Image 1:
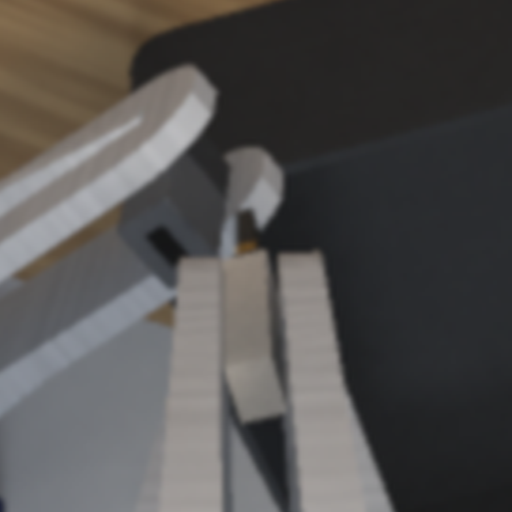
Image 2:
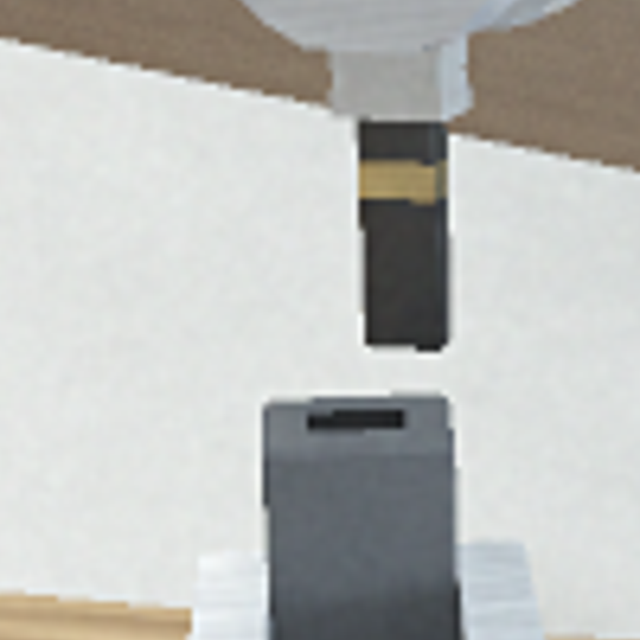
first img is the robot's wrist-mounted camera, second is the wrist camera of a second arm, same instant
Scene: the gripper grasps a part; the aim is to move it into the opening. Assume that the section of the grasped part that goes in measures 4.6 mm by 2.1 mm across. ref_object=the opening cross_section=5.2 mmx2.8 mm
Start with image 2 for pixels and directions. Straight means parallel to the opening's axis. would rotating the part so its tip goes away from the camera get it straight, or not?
yes
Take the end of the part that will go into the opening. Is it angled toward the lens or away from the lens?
Toward the lens
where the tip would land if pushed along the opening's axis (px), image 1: [249, 223]
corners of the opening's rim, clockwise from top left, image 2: [306, 412], [406, 408], [408, 428], [306, 432]
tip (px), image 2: [408, 344]
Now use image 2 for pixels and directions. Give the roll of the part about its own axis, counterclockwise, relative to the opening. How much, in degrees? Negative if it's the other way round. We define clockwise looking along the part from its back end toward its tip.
-22.6
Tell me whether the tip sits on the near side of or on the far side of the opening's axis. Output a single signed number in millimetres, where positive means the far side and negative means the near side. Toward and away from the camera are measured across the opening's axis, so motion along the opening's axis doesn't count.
9.1
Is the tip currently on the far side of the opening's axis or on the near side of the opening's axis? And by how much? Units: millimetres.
9.1 mm to the far side
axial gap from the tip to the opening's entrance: 0.7 mm
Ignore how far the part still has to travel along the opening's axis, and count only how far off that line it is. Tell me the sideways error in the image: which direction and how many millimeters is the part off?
Right, 2.9 mm
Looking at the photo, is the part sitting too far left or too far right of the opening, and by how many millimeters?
Too far right, 2.9 mm
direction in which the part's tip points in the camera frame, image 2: [0.03, 0.99, 0.16]
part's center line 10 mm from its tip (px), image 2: [402, 167]
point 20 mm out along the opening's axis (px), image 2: [342, 45]
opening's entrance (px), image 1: [167, 246]
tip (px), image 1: [248, 226]
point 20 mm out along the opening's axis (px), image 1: [148, 345]
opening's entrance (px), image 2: [356, 420]
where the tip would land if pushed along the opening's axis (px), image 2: [409, 355]
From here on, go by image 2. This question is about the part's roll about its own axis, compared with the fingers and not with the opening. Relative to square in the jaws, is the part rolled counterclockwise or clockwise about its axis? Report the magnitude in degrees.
12.7 deg counterclockwise
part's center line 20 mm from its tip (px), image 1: [252, 317]
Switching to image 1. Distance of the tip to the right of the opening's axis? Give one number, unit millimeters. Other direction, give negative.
8.5
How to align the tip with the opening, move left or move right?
left
